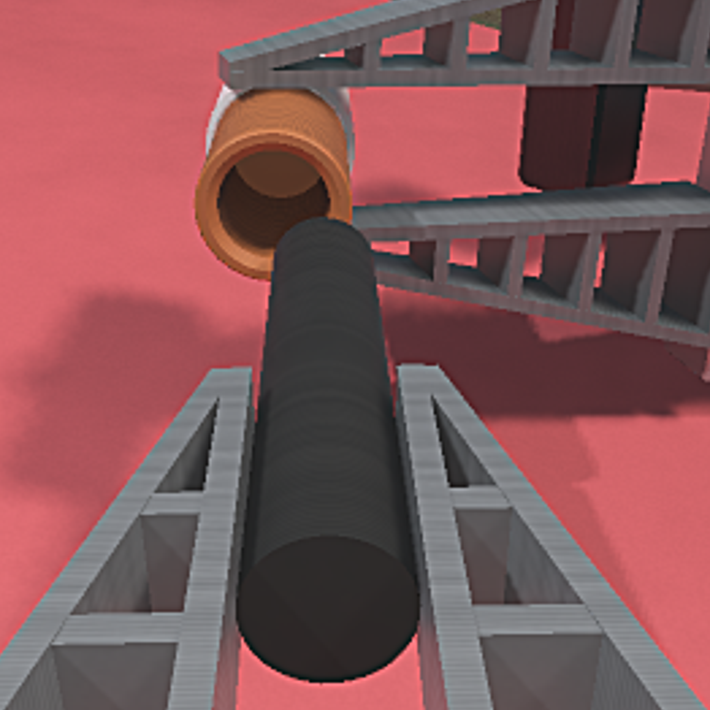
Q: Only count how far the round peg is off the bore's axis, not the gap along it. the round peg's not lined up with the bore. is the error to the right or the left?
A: to the right

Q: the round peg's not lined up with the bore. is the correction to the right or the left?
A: to the left

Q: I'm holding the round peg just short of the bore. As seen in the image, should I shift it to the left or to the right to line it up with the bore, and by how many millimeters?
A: To the left, 8 mm

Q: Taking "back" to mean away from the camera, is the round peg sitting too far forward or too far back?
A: too far back

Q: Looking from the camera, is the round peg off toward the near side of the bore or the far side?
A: Far side
